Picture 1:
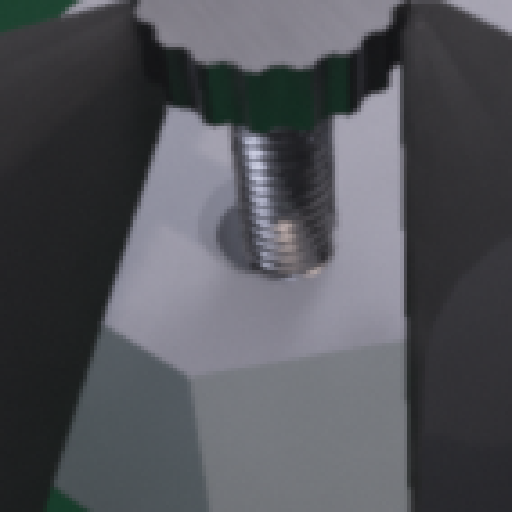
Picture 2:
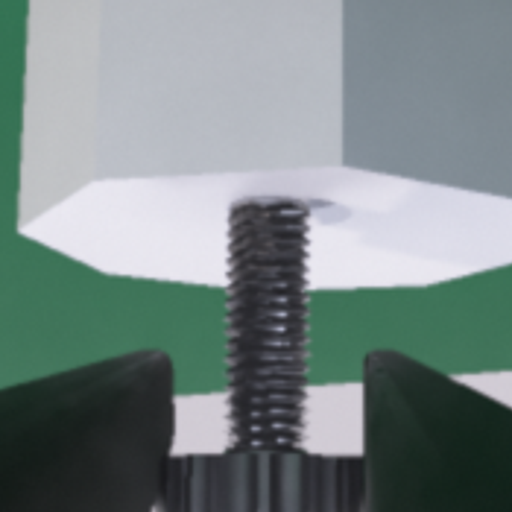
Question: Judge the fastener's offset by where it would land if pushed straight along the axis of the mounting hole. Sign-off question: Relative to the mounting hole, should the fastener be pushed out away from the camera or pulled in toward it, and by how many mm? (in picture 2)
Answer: Out away from the camera, 3.3 mm

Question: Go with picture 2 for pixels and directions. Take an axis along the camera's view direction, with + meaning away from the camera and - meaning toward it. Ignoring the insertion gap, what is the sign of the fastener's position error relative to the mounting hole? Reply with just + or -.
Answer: -

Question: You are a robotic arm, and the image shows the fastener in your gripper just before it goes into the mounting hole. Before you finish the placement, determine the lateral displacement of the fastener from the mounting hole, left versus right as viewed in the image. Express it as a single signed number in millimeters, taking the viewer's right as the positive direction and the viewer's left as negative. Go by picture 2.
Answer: -2.9 mm
